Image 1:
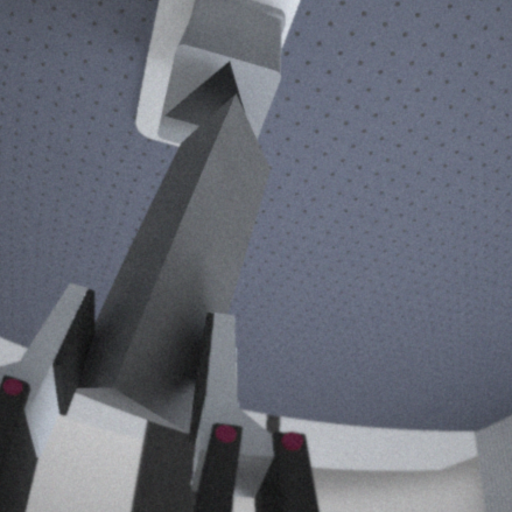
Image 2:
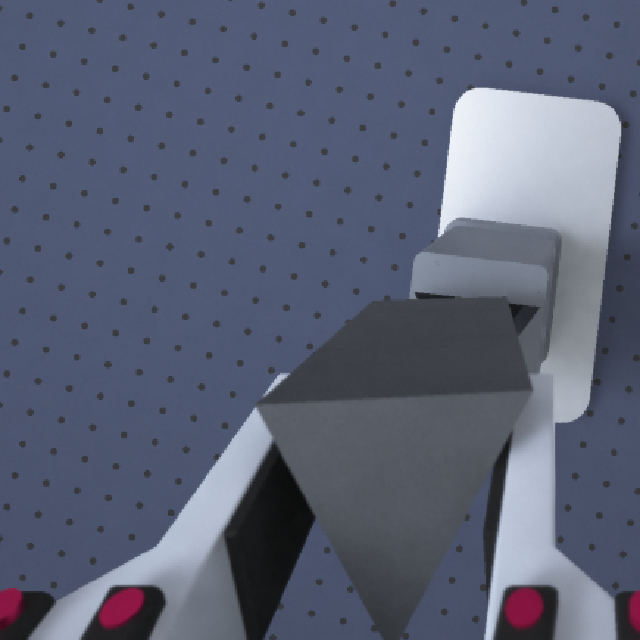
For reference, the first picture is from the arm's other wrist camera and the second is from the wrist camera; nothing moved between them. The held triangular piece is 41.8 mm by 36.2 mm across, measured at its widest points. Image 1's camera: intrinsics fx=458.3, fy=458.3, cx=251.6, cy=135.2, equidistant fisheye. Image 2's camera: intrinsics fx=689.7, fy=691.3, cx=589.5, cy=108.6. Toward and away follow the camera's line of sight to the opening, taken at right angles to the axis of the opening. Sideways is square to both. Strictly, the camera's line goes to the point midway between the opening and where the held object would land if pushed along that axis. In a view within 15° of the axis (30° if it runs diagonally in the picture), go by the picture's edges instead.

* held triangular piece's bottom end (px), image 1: (228, 137)
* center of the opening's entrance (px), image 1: (215, 107)
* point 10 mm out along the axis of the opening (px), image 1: (212, 120)
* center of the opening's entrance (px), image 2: (472, 336)
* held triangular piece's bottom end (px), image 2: (439, 337)
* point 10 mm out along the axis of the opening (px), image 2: (467, 345)
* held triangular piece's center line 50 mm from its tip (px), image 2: (428, 375)
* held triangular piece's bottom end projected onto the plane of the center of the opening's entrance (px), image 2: (449, 324)
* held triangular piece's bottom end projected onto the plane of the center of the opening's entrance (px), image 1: (231, 117)
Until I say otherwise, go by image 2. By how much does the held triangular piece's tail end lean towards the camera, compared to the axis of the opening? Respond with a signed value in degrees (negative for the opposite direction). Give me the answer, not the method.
11
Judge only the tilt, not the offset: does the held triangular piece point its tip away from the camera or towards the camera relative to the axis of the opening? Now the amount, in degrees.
away, 11 deg
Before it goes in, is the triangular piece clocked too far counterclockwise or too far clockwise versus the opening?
counterclockwise
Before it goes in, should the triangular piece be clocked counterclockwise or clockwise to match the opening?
clockwise
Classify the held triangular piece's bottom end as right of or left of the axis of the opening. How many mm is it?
left, 9.0 mm
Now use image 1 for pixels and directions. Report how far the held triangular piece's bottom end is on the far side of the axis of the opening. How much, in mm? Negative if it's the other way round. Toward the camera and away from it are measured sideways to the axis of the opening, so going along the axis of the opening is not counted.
3.8
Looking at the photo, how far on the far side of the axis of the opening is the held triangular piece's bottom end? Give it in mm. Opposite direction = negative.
3.8
